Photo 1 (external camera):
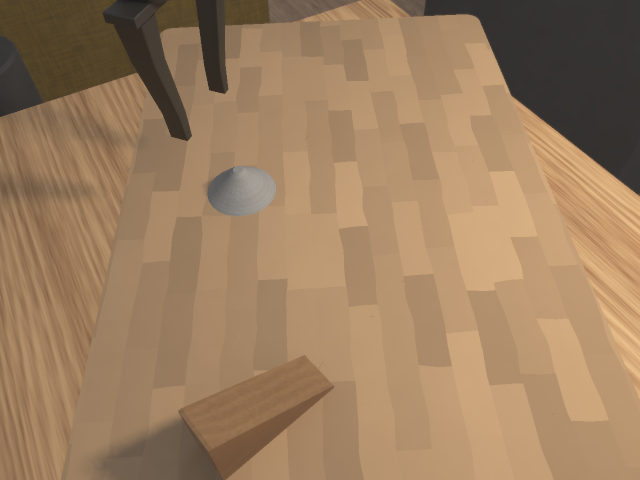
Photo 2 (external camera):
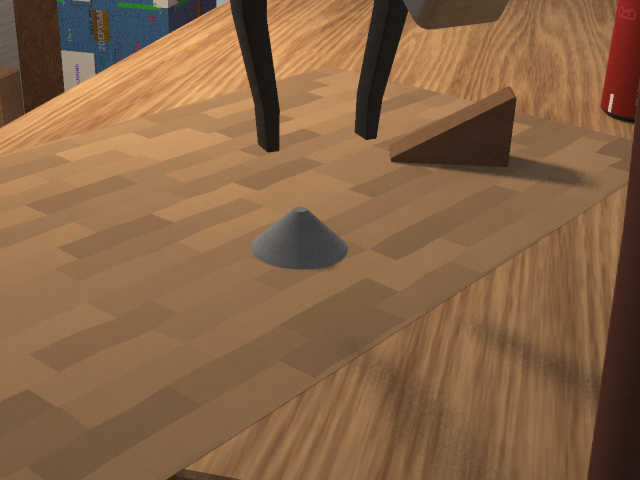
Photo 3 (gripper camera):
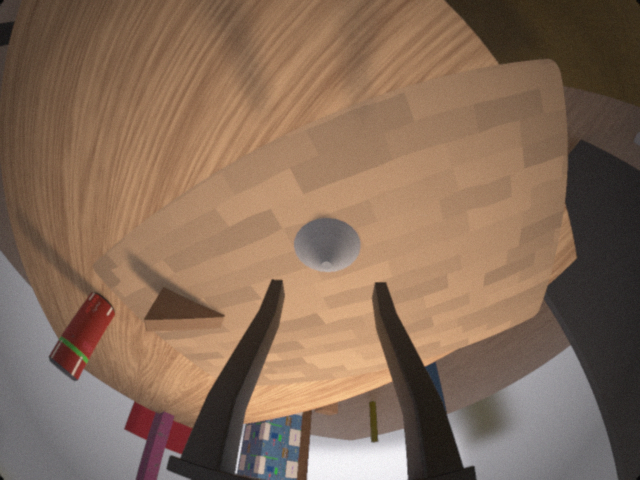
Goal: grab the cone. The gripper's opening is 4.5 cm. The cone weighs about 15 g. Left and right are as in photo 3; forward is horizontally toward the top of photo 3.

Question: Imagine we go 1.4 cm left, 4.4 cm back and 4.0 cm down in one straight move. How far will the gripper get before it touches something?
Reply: All the way
